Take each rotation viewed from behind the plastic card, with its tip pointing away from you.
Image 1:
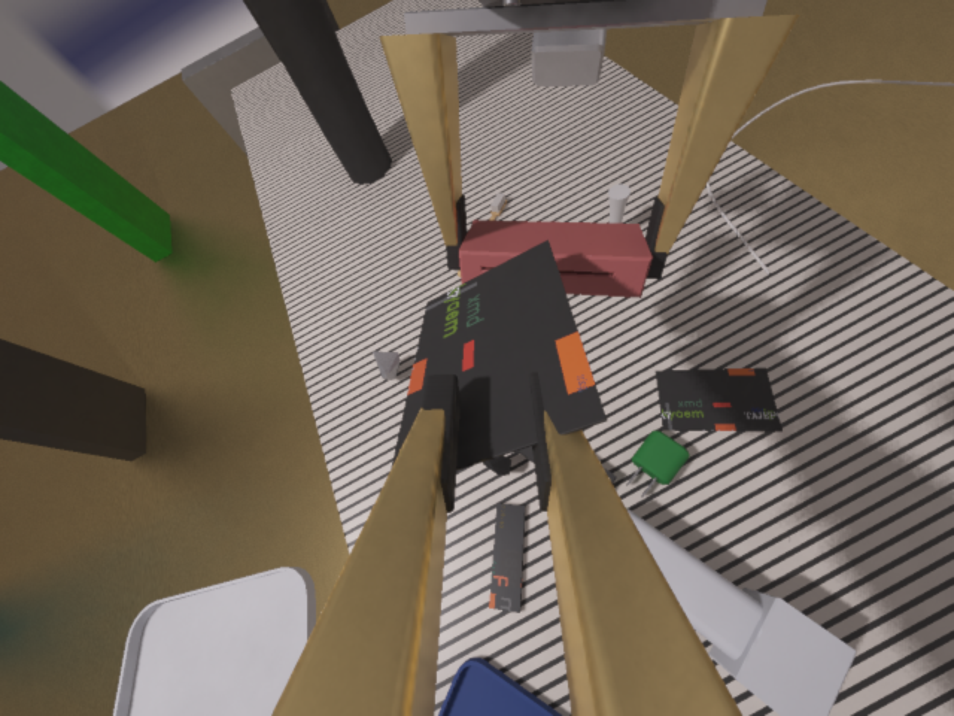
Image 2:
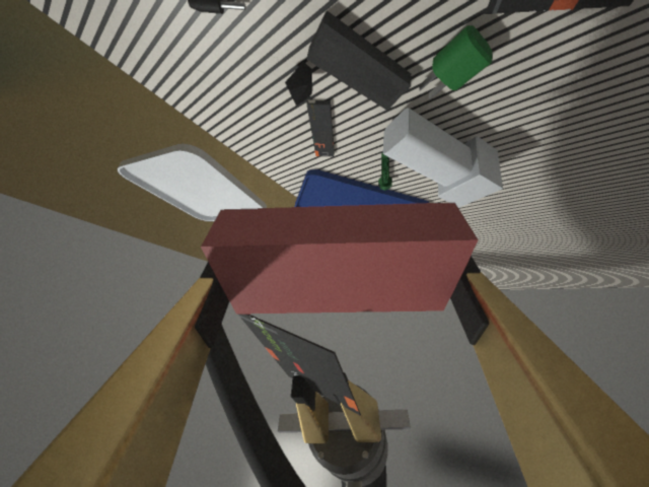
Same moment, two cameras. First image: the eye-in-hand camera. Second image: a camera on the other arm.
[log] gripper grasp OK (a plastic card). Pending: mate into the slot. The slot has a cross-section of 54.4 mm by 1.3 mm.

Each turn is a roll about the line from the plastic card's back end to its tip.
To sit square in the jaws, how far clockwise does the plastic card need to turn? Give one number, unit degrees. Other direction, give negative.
27
